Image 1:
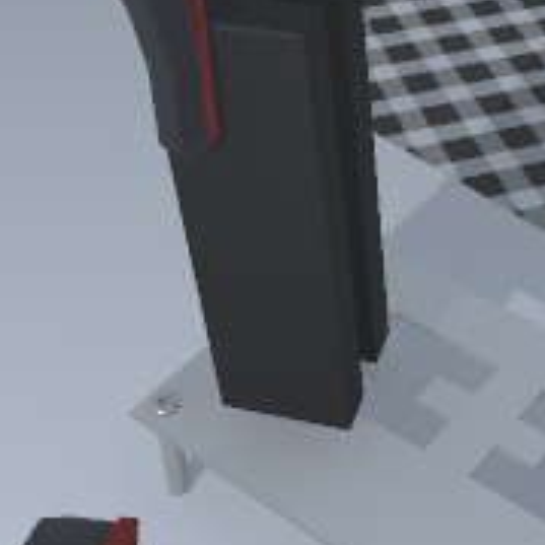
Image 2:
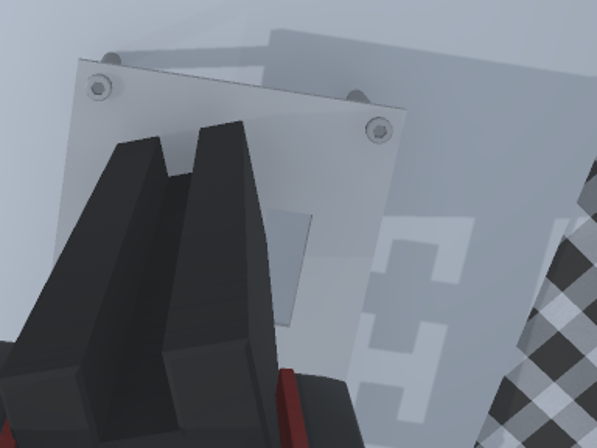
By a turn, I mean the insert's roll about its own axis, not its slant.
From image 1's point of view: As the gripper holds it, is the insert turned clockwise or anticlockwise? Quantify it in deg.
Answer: 18 degrees anticlockwise

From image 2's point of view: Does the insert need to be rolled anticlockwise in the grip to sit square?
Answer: No
